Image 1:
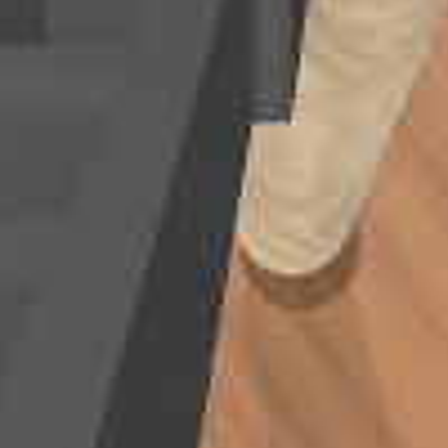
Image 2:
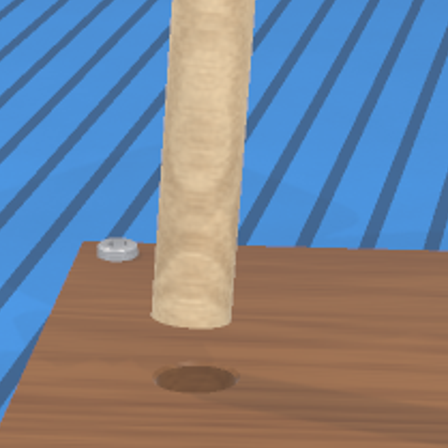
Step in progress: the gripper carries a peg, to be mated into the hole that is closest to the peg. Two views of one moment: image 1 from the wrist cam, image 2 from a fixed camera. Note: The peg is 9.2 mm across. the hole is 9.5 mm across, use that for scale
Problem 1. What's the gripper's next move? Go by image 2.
Tilt the peg's top 4 deg left and 5 deg to the near side, pivoting on its tip. Shift the peg 0.5 mm right and 0.5 mm to the far side. Then guide it straight in.

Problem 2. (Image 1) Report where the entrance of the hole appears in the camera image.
(301, 245)

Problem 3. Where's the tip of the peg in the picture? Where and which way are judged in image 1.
(292, 215)

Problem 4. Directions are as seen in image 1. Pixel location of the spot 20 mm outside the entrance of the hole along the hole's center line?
(301, 163)

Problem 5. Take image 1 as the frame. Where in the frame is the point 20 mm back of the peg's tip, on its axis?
(323, 126)

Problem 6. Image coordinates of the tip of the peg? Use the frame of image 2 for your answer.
(191, 317)

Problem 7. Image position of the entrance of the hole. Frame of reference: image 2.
(196, 376)

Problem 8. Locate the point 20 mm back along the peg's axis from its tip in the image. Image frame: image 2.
(203, 145)

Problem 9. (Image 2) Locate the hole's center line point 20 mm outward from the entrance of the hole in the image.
(195, 211)

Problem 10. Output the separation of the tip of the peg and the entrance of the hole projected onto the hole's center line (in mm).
7.5

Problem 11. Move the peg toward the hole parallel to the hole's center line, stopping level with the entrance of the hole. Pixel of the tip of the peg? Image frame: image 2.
(191, 378)

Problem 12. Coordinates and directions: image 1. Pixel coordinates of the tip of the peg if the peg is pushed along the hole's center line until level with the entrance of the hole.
(292, 244)

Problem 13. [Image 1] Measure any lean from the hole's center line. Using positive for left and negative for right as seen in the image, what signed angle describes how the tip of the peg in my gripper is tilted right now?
7°

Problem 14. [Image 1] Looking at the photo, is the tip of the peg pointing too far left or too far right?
It's pointing too far left.
